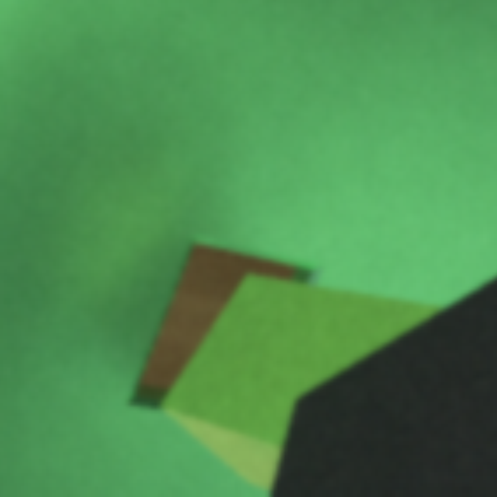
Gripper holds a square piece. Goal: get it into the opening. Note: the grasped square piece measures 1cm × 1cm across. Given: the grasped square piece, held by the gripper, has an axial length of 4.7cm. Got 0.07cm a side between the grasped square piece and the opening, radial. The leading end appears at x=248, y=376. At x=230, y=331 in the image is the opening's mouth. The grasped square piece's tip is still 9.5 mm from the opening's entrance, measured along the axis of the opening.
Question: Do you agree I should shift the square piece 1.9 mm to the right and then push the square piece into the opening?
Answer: Not yet. Tilt the square piece's tail end 9° to the left and 8° toward the bottom of the picture, pivoting on its leading end. Twist it 23° anticlockwise, as seen from its tail end. Then make that move, and push it straight in.
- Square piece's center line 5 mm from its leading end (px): x=283, y=385
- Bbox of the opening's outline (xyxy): [136, 243, 316, 418]
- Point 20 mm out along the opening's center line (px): x=328, y=418
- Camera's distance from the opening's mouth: 12.2 cm
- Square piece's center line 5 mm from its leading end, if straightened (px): x=273, y=399
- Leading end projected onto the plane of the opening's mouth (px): x=207, y=337
